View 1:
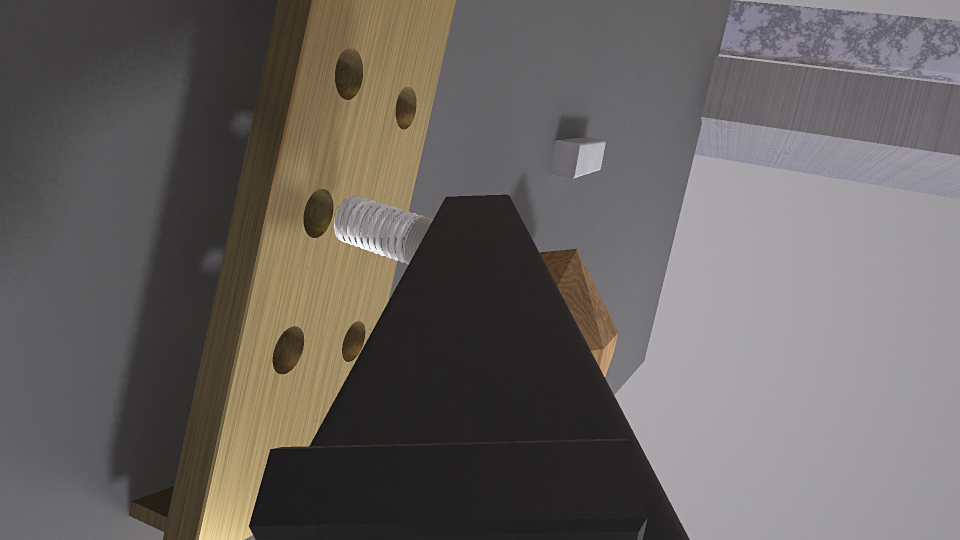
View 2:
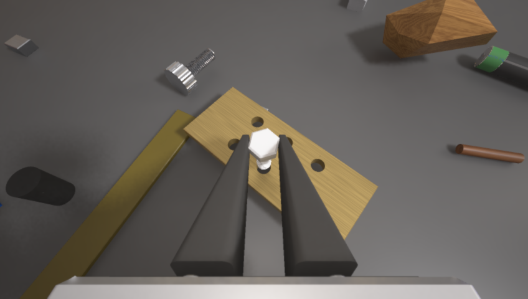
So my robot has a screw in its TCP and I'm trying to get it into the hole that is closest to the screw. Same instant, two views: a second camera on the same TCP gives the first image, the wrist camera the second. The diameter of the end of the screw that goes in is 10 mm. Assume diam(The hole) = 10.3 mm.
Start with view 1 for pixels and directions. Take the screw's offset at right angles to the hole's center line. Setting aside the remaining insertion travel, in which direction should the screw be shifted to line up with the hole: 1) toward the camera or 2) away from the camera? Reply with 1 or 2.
1
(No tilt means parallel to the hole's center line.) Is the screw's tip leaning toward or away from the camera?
It's leaning away from the camera.
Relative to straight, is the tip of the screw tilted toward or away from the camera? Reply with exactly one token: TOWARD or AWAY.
AWAY
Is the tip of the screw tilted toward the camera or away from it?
away
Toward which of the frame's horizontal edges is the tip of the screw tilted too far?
Toward the top edge
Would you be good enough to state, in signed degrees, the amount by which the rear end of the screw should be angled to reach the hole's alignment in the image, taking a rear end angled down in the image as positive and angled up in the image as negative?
-4°
